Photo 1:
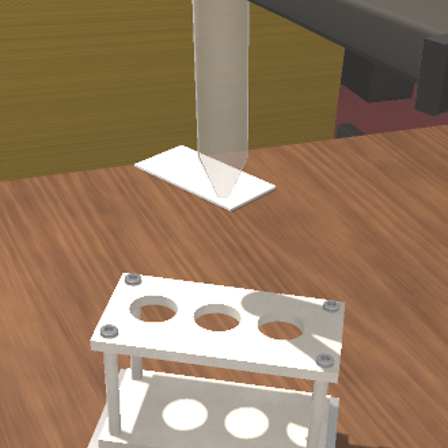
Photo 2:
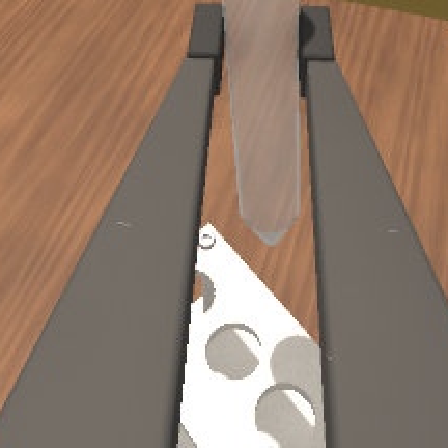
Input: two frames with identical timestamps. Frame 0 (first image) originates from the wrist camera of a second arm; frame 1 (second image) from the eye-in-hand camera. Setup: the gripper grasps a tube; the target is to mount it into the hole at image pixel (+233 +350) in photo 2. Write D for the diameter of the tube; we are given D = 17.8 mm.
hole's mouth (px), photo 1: [217, 317]
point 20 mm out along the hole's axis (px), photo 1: [219, 273]
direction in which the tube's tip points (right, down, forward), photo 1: [-0.05, 0.75, 0.66]
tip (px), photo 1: [223, 196]
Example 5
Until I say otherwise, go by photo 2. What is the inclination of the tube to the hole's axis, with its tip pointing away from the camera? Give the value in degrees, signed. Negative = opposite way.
-1
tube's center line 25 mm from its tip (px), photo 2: [268, 185]
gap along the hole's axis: 43 mm
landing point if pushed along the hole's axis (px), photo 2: [268, 313]
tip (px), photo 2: [271, 239]
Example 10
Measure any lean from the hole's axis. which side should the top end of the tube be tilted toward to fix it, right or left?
right
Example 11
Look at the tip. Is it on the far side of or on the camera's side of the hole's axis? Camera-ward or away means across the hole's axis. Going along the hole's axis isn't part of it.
far side
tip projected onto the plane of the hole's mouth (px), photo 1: [219, 293]
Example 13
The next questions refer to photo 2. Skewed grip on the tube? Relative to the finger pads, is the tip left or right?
right
